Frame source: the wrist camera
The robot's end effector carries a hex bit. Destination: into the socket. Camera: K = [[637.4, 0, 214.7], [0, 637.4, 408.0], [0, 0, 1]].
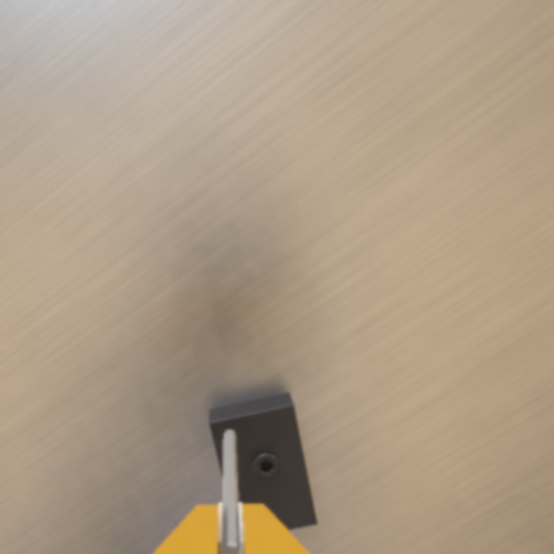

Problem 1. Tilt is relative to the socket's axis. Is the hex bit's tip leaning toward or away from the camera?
It's leaning away from the camera.

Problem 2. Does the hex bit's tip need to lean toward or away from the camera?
It needs to lean toward the camera.

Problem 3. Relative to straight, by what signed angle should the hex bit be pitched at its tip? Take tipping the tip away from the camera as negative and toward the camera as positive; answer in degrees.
+2°

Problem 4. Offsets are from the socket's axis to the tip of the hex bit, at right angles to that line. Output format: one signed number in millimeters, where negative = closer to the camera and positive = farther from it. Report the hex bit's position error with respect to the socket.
-16.8

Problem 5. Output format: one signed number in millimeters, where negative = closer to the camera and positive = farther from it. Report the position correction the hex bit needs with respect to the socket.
16.8

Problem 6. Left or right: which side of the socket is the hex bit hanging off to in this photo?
left

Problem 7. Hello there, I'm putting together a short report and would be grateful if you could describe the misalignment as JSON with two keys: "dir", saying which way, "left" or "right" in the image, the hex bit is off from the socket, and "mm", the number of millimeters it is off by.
{"dir": "left", "mm": 11.2}

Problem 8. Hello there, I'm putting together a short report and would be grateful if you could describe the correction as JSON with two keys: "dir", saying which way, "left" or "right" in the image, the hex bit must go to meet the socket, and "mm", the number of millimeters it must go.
{"dir": "right", "mm": 11.2}
